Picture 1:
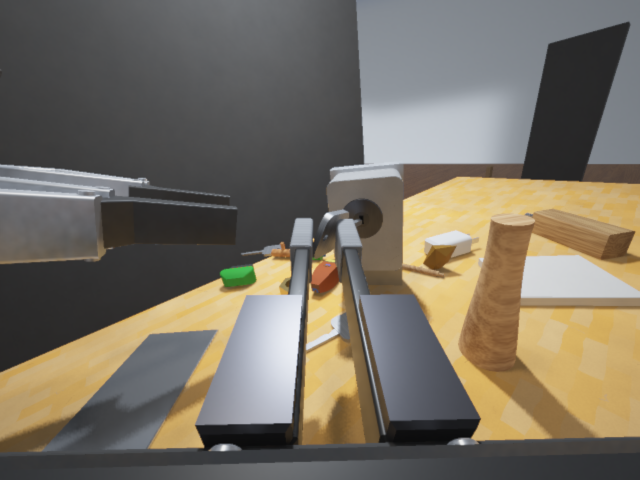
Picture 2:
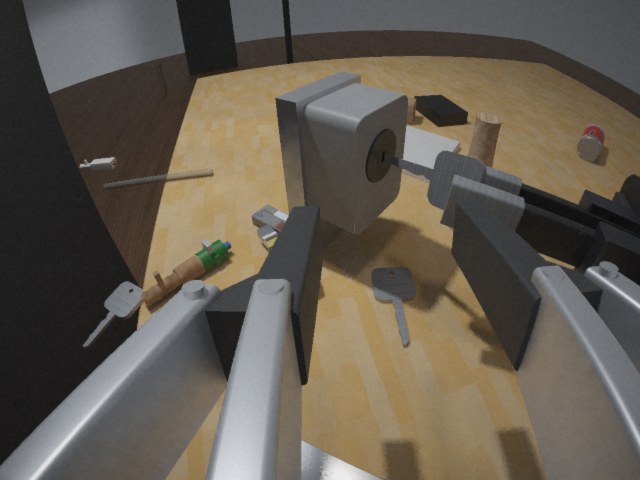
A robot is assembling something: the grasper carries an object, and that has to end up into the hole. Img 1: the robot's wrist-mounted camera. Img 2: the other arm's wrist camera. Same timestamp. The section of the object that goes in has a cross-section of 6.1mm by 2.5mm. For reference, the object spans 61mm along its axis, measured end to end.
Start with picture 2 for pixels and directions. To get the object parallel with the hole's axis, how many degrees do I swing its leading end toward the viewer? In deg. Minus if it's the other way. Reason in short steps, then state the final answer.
If it were straight, the object would be seen about 66° from end-on
It's seen about 45° from end-on
Its back end leans 66 - 45 = 21° toward the viewer, so its leading end points away from the viewer
Answer: 21
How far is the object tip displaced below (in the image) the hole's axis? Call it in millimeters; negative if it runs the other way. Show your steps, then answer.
Leading end at (388, 160), hole at (383, 156)
Gap along the axis ≈ 3.7 mm
Pushed straight in, it lands at (382, 158)
Its miss has a component of 2.3 px toward the bottom of the picture
Scale that way ≈ 1.78 px/mm
Offset = 2.3 / 1.78 = 1.3 mm
Answer: 1.3
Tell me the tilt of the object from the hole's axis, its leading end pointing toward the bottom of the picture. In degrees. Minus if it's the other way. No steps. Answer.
2
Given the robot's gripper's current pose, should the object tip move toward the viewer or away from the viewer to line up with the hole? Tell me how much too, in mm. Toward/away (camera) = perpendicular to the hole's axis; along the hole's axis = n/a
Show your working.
Picture 2: leading end at (388, 160), hole at (383, 156)
Picture 1: leading end at (360, 222), hole at (361, 219)
Let g be the gap along the axis, d the offset away from picture 2's camera, and s the offset downward in picture 2
s ≈ 1.3 mm
In picture 2 it looks 3.4 mm out along the axis: 0.91 g + 0.42 d = 3.4
In picture 1 it looks -0.4 mm across the axis (right is positive): 0.95 d - 0.33 s = -0.4
Solving: g = 3.7 mm, d = 0.0 mm
Answer: 0.0 mm
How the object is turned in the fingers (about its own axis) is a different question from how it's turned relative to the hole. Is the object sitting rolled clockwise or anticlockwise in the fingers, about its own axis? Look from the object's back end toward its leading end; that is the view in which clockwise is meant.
Clockwise
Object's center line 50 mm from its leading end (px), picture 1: (327, 234)
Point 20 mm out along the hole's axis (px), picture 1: (359, 229)
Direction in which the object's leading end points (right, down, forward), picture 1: [0.49, -0.20, 0.85]
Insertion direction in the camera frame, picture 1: [0.20, -0.42, 0.88]
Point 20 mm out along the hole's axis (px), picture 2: (415, 168)
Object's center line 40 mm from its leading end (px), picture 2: (444, 179)
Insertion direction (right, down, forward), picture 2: [-0.77, -0.41, 0.48]
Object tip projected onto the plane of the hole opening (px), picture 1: (360, 221)
